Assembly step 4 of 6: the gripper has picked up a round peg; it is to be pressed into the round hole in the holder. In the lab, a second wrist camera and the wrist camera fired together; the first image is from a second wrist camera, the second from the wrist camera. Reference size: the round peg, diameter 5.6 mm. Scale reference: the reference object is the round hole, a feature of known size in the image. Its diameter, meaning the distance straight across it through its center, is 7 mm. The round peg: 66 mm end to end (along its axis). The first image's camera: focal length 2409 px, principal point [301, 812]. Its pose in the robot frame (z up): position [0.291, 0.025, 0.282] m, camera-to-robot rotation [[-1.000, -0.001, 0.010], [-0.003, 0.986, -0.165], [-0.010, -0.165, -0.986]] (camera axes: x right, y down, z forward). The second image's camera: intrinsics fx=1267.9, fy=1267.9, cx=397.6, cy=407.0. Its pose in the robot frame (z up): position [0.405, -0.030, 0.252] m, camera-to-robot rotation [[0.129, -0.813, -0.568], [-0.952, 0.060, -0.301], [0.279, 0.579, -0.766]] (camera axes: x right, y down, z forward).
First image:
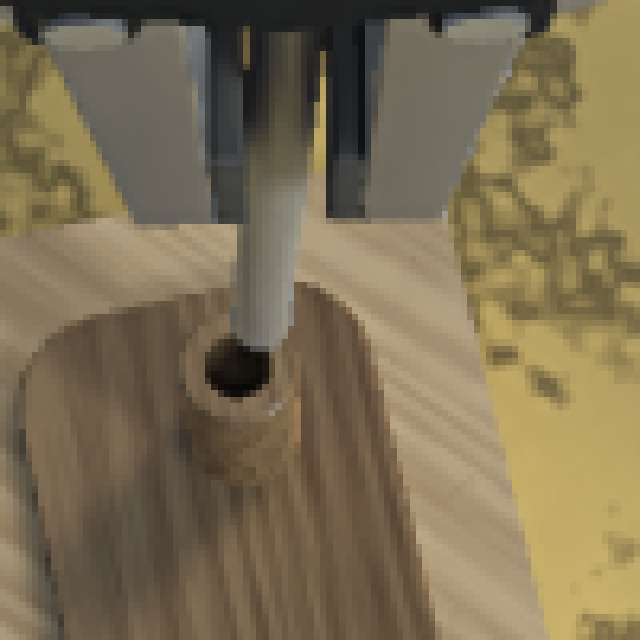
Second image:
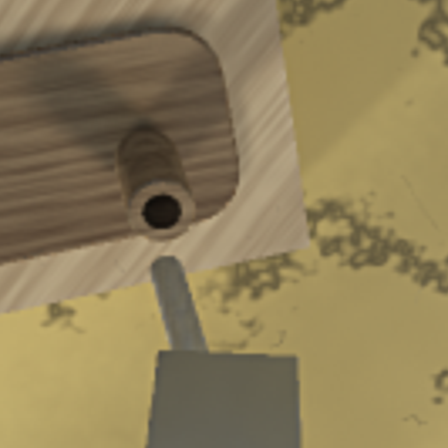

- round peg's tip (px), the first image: [260, 322]
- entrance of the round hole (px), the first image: [237, 366]
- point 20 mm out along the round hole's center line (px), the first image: [229, 291]
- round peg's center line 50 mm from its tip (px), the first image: [285, 61]
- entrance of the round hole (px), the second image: [162, 212]
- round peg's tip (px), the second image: [166, 269]
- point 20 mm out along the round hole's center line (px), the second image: [178, 268]
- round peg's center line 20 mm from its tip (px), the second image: [186, 339]
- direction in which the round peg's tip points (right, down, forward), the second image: [-0.29, -0.63, 0.72]
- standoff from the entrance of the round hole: 15.6 mm
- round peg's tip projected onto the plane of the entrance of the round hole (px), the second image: [154, 226]
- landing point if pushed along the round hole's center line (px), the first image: [264, 378]
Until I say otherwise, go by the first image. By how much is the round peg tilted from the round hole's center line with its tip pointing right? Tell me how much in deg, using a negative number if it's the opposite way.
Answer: -4
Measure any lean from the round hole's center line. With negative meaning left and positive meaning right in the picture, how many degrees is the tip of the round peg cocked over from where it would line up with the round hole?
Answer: -4°
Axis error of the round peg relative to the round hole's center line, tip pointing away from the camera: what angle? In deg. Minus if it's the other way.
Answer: -1
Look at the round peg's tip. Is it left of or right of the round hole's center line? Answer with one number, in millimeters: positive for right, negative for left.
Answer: +2.6
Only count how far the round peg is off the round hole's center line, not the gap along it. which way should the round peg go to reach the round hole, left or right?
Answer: left
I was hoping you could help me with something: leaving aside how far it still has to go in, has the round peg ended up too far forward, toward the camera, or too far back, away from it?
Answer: forward
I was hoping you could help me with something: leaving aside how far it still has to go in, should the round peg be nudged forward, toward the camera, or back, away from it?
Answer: back
